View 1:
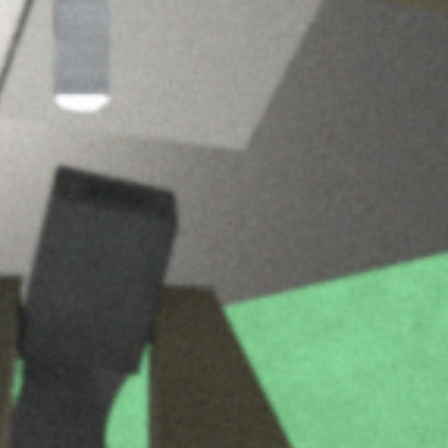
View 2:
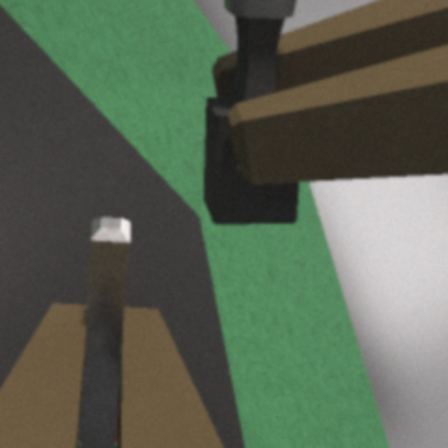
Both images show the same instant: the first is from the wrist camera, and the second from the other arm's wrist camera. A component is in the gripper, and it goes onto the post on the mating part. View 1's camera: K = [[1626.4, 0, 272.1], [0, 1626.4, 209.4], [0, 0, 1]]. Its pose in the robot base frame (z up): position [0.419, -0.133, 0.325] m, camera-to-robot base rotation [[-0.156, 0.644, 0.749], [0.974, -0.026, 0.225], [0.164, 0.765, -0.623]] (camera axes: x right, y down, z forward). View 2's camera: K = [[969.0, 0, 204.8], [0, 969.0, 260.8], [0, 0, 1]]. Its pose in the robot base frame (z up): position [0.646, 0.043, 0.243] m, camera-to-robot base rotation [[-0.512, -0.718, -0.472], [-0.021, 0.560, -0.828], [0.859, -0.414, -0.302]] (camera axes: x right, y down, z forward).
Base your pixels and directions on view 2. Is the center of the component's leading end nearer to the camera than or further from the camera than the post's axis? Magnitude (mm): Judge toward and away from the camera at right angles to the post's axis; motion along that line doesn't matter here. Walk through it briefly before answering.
View 2: leading end at (248, 211), post at (111, 223)
View 1: leading end at (116, 192), post at (80, 105)
Let g be the gap along the axis, d the offset away from view 2's camera, and s the offset to the right in view 2
s ≈ 24.9 mm
In view 2 it looks 3.8 mm out along the axis: 0.85 g + 0.53 d - 0.04 s = 3.8
In view 1 it looks 4.3 mm across the axis (right is positive): -0.99 d + 0.13 s = 4.3
Solving: g = 6.3 mm, d = -1.1 mm
=> 1.1 mm nearer

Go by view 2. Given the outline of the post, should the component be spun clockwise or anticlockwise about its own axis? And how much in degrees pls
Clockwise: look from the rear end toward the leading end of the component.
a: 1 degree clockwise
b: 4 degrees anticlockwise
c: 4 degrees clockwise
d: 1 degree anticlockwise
c

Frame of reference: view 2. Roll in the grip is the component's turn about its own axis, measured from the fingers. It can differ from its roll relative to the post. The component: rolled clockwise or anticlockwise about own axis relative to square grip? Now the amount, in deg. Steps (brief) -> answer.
Across its leading end, its midline runs from (207, 211) to (289, 210)
Square in the fingers, that would run from (207, 211) to (289, 210)
So it's rolled about 0°
=> 0 degrees

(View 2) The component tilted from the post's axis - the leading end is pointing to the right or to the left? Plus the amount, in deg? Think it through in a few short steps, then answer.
Leading end at (248, 211)
30 mm back along its center line: (256, 44)
If it were straight, that would be at (272, 55)
The difference has a component of 14.5 px to the left
At about 5.95 px/mm, that's 14.5 / 5.95 = 2.4 mm
Its rear end leans asin(2.4 / 30) = 5° that way, so its leading end points to the right
=> 5 degrees right

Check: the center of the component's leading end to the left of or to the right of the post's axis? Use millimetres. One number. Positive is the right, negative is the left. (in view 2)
24.9

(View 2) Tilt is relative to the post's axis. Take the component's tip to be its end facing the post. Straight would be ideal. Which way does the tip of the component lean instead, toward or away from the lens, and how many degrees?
Toward the lens, 12°

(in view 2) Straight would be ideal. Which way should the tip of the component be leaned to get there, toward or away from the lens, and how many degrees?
Away from the lens, 12°

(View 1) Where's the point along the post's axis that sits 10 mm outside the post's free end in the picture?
(79, 179)

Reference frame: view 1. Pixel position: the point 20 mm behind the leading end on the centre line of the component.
(77, 347)

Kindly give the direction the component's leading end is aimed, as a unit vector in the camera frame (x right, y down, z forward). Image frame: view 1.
[0.26, -0.94, -0.24]

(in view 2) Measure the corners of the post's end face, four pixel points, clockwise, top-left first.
(101, 217), (121, 218), (121, 229), (100, 227)

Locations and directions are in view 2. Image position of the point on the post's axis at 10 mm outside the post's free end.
(114, 176)

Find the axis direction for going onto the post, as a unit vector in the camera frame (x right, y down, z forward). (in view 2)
[-0.11, 0.83, 0.55]

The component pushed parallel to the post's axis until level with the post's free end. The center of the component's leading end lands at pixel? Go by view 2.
(244, 240)

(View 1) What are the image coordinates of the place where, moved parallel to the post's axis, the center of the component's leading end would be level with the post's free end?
(116, 139)
